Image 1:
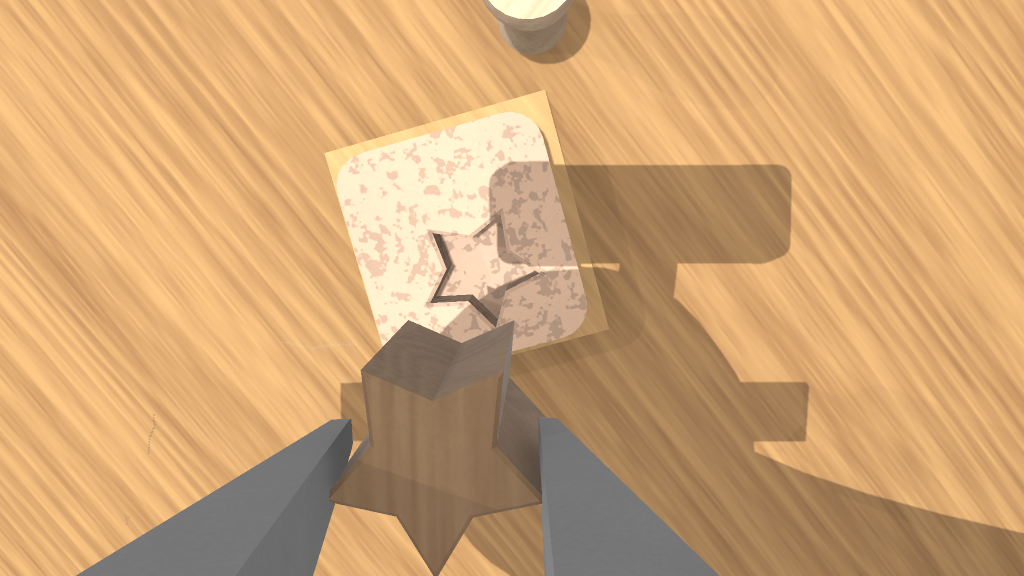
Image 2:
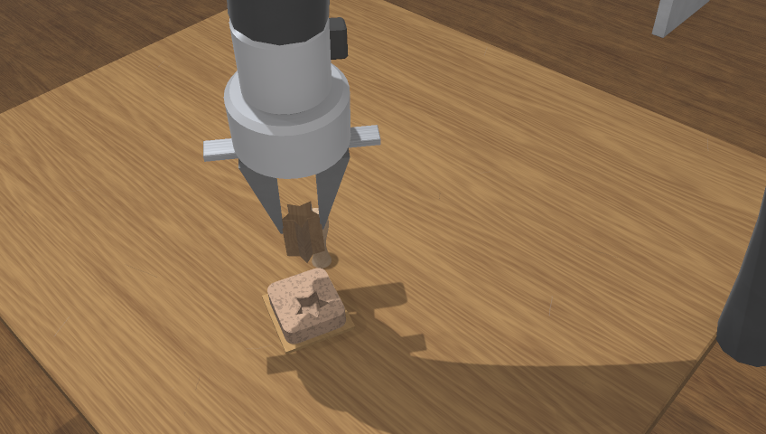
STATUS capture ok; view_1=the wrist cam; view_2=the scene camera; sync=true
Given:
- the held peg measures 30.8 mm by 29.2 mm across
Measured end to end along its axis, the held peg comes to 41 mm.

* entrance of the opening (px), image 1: (479, 270)
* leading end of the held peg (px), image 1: (462, 390)
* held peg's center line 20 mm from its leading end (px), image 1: (450, 422)
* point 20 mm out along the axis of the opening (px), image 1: (473, 279)
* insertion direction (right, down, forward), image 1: [0.04, -0.13, 0.99]
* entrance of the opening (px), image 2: (311, 303)
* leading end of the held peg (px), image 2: (305, 249)
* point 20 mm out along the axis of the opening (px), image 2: (308, 289)
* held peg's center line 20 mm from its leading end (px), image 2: (303, 232)
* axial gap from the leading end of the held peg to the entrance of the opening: 83.4 mm
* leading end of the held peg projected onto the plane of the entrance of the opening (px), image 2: (315, 314)
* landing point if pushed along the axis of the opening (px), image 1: (491, 315)
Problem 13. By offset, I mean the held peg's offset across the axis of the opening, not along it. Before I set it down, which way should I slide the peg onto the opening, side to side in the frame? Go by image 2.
Left
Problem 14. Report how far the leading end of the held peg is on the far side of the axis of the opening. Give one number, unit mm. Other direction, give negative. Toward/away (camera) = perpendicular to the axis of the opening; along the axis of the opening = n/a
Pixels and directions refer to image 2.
-12.5
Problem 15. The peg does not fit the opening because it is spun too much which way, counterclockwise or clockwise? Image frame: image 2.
clockwise
